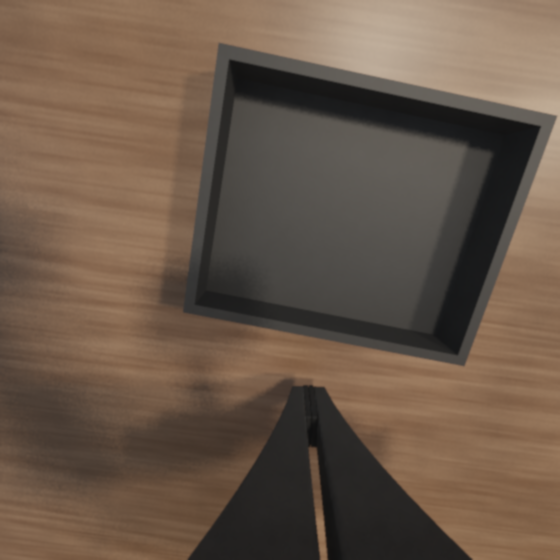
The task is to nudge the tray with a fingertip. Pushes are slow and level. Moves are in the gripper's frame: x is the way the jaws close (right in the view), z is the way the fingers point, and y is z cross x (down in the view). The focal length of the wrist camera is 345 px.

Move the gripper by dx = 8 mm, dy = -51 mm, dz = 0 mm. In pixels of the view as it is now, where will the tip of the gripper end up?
(331, 285)

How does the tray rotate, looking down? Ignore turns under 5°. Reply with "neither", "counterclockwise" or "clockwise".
neither
